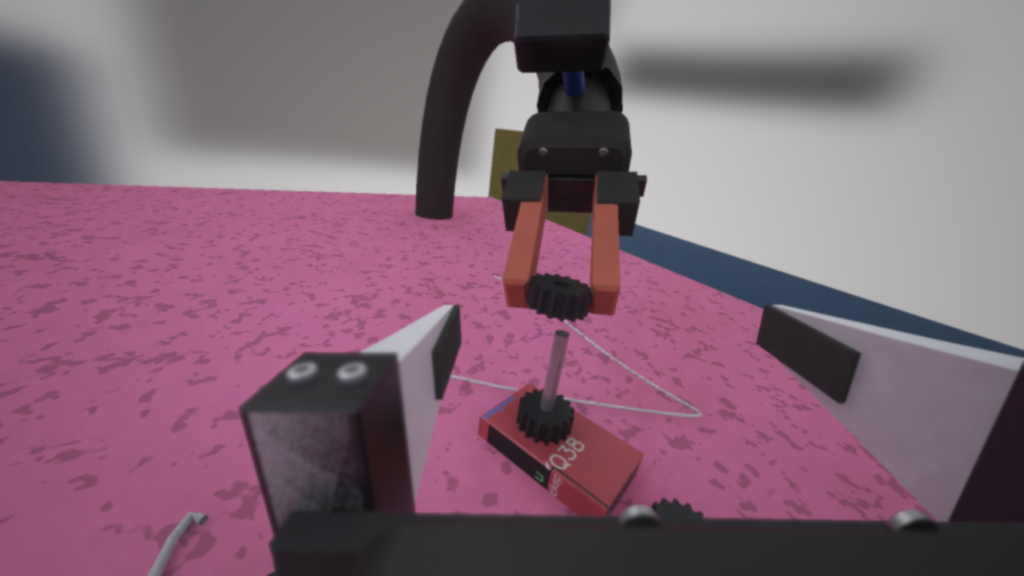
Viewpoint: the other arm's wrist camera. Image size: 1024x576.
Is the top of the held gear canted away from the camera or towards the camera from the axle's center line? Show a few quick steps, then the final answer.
If it were straight, the held gear would be seen about 66° from end-on
It's seen about 68° from end-on
Its top leans 68 - 66 = 2° away from the camera, so its lower end points towards the camera
Final answer: Away
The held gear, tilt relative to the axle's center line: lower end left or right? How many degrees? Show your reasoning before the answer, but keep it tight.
Lower end at x=556, y=307
10 mm back along its center line: x=561, y=287
If it were straight, that would be at x=560, y=287
The difference has a component of 0.7 px right
At about 2.25 px/mm, that's 0.7 / 2.25 = 0.3 mm
Its top leans asin(0.3 / 10) = 2° that way, so its lower end points left
Final answer: 2° left
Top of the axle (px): x=562, y=333
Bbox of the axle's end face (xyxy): [554, 329, 569, 337]
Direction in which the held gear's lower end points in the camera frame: [-0.16, 0.93, 0.34]
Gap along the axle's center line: 12.1 mm
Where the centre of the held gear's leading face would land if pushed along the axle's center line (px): x=552, y=330
